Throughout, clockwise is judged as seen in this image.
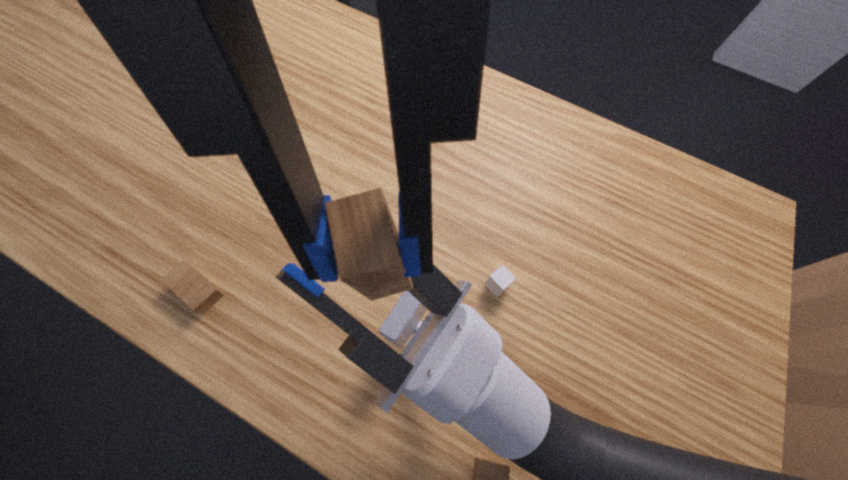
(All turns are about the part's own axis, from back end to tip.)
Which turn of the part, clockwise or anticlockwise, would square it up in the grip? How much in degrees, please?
12 degrees clockwise
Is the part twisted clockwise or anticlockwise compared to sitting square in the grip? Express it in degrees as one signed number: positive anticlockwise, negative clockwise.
12
